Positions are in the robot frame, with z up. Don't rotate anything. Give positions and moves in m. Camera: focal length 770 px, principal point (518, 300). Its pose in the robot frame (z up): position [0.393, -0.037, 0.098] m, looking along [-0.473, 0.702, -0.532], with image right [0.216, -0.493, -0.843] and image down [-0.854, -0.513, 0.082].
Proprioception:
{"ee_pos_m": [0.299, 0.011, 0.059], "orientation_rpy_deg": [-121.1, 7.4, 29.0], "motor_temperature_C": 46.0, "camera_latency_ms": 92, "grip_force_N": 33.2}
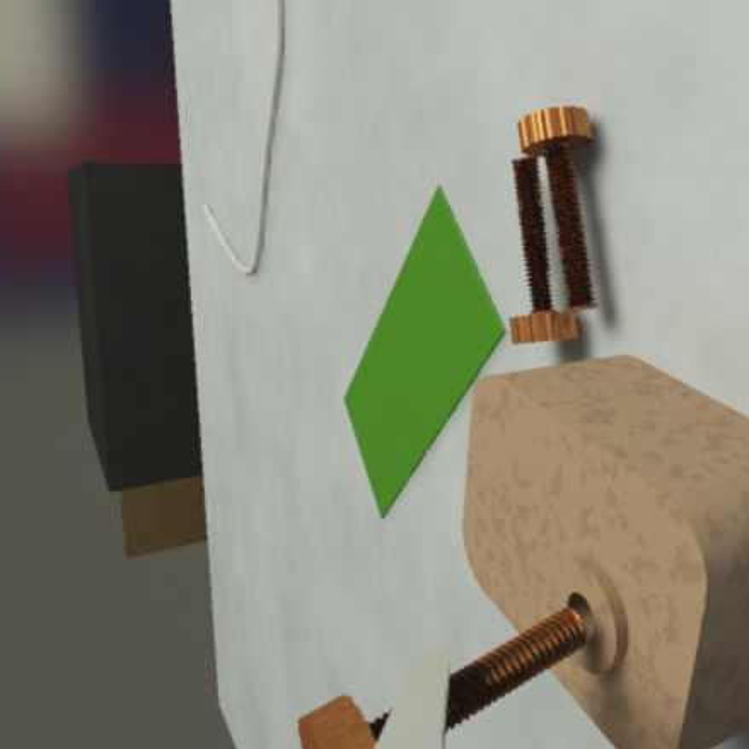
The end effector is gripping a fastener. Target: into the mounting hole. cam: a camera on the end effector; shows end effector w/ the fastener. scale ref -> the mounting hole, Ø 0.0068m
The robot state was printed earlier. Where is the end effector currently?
[0.299, 0.011, 0.059]
